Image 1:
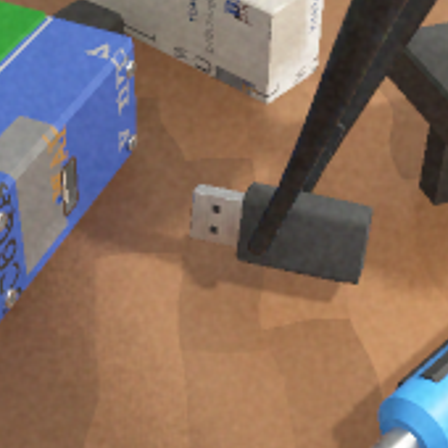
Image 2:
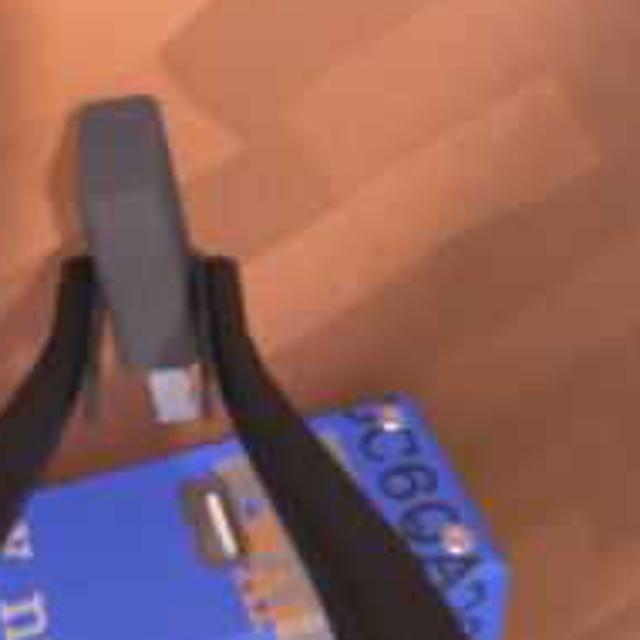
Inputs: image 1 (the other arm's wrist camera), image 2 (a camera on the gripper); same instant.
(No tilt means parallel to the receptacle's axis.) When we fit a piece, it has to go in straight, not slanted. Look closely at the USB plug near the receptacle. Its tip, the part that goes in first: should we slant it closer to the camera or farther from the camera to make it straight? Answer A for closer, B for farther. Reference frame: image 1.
B
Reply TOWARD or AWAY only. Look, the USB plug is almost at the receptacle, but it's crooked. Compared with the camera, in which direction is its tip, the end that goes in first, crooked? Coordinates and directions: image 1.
TOWARD
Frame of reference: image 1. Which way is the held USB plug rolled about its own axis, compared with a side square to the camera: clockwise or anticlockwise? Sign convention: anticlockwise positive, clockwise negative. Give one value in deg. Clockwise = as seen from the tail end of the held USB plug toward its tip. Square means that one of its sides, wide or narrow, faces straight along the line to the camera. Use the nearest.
27
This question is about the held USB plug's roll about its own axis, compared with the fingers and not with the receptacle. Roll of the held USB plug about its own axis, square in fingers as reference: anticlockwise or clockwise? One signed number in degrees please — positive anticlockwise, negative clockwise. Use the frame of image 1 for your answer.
0
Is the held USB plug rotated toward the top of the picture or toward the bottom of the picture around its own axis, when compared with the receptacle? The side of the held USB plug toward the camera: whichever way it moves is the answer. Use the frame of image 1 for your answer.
Up
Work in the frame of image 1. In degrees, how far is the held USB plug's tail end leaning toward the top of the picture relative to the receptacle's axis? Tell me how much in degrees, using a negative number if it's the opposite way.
4
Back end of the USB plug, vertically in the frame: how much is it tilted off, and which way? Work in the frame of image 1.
4°, up
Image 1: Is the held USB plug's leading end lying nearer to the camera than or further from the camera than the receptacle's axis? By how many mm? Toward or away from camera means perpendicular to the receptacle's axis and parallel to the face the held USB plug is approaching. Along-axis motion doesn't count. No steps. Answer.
3 mm further
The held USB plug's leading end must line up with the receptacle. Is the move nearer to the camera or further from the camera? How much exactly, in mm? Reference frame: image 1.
3 mm nearer
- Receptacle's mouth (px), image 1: [69, 186]
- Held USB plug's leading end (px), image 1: [193, 210]
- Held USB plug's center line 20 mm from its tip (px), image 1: [277, 228]
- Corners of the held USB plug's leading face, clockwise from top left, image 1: [198, 183], [194, 229], [188, 237], [193, 190]
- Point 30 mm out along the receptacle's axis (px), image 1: [187, 221]
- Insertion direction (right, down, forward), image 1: [-0.93, -0.28, 0.23]
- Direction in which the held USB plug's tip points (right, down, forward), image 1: [-0.97, -0.21, 0.15]
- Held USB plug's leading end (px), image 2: [177, 383]
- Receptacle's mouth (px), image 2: [214, 520]
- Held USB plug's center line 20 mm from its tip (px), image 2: [149, 273]
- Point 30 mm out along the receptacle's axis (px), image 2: [206, 374]
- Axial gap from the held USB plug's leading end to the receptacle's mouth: 30 mm
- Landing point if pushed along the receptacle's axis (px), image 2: [187, 527]
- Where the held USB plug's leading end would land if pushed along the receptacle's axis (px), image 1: [77, 176]
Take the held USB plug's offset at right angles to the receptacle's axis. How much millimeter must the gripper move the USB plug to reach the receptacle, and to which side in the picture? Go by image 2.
4 mm to the right
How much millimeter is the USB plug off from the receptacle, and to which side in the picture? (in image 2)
4 mm to the left
